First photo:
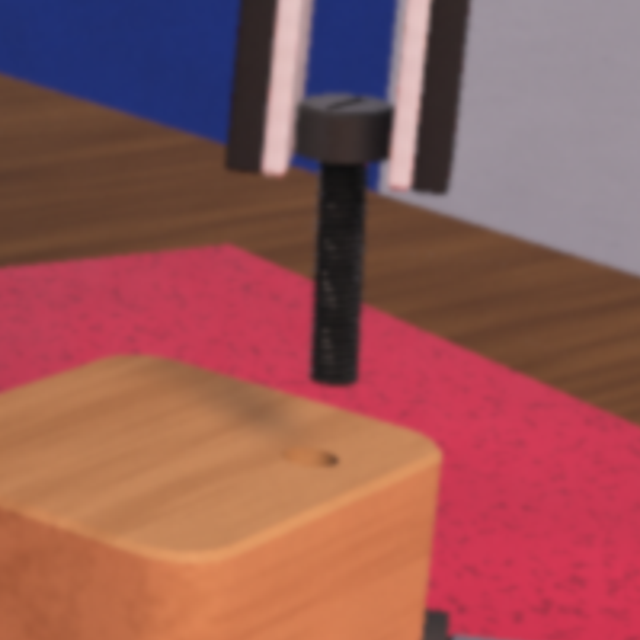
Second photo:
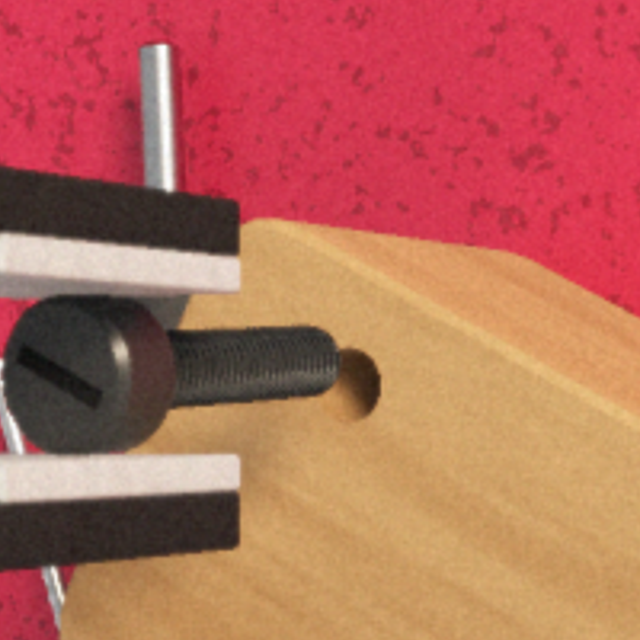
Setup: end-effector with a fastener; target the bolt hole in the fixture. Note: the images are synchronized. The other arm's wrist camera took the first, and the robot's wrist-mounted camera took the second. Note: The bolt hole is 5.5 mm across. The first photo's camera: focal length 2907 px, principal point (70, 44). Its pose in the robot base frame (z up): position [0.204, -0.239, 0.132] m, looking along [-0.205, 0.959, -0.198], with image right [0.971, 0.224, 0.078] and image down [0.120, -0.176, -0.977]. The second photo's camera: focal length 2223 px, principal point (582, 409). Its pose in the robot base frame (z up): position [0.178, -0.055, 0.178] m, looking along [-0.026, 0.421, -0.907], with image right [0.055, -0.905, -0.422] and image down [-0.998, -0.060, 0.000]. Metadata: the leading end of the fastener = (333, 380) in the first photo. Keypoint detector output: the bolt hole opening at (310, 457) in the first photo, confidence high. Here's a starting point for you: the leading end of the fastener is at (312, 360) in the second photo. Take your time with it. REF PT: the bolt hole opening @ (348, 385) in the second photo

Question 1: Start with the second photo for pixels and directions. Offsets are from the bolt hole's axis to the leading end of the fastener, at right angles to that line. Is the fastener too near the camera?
Yes

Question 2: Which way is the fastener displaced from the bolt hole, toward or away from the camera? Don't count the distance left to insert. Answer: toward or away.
toward

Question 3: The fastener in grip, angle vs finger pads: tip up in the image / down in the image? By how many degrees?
up, 3°

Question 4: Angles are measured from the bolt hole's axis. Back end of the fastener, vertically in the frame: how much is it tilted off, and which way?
3°, down

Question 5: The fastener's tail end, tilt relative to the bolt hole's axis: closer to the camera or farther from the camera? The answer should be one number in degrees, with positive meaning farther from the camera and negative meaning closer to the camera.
+1

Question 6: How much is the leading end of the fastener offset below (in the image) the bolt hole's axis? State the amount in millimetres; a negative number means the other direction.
-1.7

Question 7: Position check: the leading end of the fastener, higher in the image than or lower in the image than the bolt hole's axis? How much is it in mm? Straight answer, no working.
higher, 1.7 mm
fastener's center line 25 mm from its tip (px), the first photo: (345, 122)
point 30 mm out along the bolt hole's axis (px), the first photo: (340, 156)
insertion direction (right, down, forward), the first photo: [-0.08, 0.98, 0.20]
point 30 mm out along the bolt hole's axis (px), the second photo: (92, 380)
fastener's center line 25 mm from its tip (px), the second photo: (79, 375)
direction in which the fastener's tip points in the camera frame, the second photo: [0.44, -0.05, 0.90]
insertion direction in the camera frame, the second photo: [0.42, 0.00, 0.91]
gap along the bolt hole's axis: 8.8 mm
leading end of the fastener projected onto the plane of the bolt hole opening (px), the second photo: (377, 363)
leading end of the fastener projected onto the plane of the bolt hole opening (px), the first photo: (324, 467)
